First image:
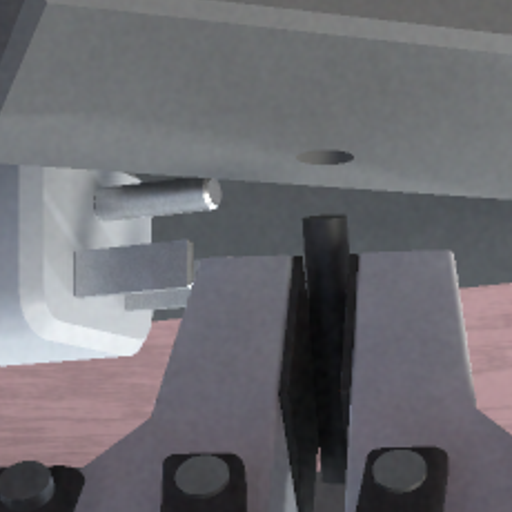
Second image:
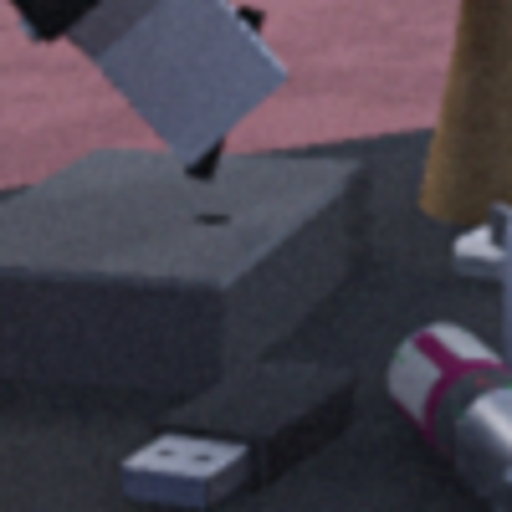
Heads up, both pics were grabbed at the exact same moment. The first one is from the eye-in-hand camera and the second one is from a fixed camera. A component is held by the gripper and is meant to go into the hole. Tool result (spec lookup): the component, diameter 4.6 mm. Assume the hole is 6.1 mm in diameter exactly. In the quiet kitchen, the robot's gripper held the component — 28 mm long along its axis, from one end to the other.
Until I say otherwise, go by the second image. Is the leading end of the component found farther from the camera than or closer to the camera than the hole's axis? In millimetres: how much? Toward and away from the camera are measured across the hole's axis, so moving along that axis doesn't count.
0.2 mm closer
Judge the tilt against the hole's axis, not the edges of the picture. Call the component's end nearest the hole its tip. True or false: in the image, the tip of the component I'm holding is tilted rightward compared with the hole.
False
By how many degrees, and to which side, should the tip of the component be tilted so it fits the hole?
18° to the right
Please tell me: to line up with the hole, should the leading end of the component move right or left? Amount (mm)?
2.3 mm right
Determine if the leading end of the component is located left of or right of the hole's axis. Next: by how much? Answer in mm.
2.3 mm left
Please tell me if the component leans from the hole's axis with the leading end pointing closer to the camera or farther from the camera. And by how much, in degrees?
3° closer
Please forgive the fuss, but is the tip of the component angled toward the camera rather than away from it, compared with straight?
Yes
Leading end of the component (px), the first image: [324, 217]
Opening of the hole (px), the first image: [325, 157]
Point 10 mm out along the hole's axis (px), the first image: [327, 251]
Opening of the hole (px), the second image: [213, 219]
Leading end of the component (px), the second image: [197, 177]
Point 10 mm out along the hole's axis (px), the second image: [212, 156]
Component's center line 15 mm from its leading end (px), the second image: [227, 86]
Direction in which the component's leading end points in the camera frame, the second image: [-0.31, 0.95, -0.01]
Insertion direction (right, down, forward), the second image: [0.00, 1.00, 0.07]
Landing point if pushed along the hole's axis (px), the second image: [198, 220]
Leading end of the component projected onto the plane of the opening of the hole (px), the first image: [323, 151]
